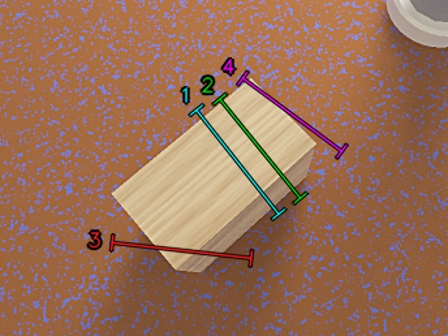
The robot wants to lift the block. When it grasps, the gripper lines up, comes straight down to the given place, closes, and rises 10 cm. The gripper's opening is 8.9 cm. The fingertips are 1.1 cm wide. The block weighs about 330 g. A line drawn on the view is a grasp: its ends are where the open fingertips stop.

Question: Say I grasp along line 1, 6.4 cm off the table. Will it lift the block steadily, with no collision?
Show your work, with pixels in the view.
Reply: Open fingertips: (196, 110) and (278, 214)
Way in: clear.
The fingers overlap it by 1.8 cm from their tips.
Width at the pads: 6.0 cm
Once gripped, the pads press on it about 5° from head-on.
Weight: about 330 g
Center of mass: (223, 183), 1.5 cm horizontally from the middle of where it's gripped
The pads can hold that.
Answer: Yes.
